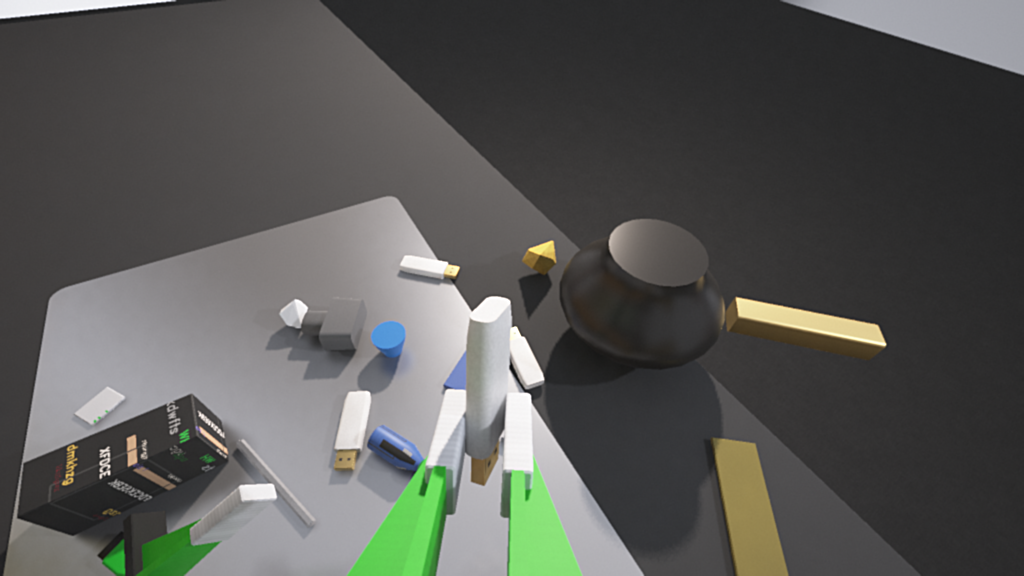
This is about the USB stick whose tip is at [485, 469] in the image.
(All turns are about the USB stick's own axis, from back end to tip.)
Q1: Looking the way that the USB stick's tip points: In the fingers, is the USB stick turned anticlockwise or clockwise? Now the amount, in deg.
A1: 17° clockwise
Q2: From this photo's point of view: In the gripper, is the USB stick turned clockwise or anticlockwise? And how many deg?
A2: 17° clockwise
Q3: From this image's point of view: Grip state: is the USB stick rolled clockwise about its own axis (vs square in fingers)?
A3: Yes
